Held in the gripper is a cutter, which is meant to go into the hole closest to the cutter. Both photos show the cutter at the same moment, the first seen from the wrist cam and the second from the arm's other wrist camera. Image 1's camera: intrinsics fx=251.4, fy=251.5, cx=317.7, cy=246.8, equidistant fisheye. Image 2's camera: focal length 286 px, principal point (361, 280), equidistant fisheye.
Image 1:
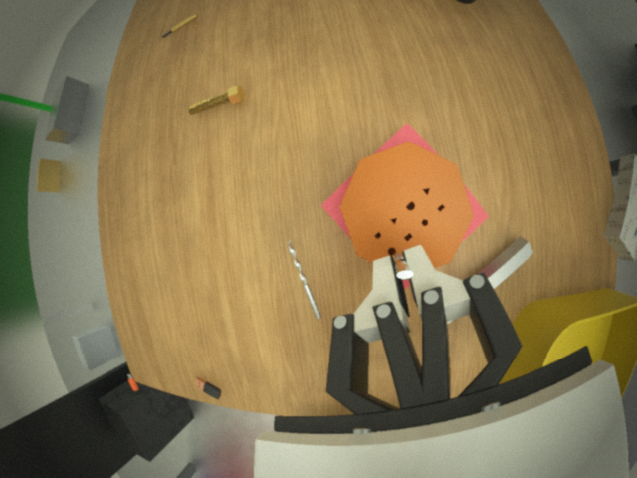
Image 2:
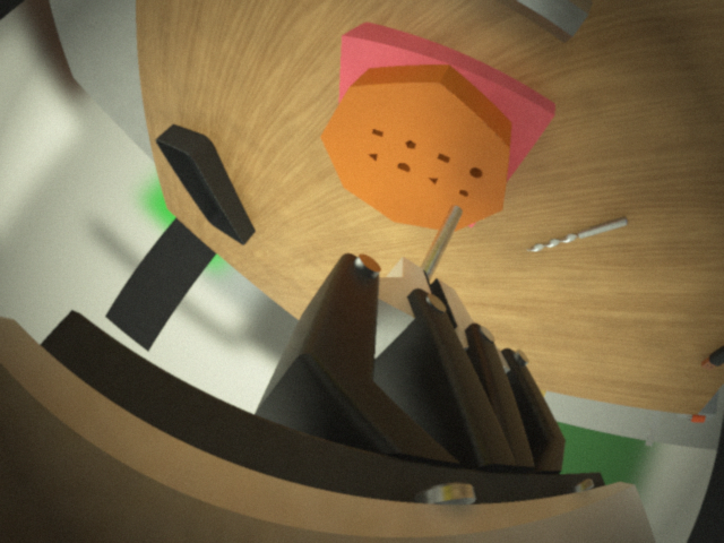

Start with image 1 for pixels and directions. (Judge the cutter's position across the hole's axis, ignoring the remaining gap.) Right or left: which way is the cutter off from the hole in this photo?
It's off to the right.
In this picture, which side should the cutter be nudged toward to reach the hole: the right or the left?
It should be nudged toward the left.
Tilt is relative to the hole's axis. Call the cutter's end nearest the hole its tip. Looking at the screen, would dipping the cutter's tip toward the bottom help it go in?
No
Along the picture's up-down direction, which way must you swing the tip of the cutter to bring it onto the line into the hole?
Upward
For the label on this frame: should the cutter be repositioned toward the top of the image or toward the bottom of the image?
Bottom
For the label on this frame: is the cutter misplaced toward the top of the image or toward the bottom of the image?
Top
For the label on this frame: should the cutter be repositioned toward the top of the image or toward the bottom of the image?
Bottom
